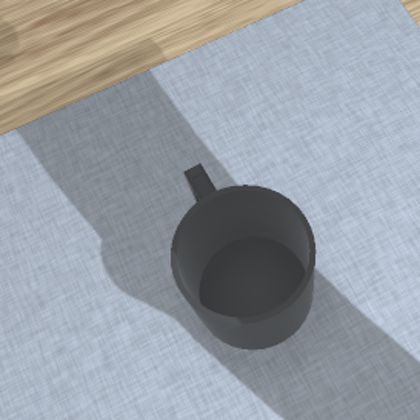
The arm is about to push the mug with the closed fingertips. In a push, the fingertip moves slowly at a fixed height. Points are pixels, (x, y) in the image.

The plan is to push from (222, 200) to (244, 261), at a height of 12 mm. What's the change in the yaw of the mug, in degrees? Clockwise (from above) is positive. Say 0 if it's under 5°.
0

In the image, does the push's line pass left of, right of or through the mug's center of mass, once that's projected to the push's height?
Through it

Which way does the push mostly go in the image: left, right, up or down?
down
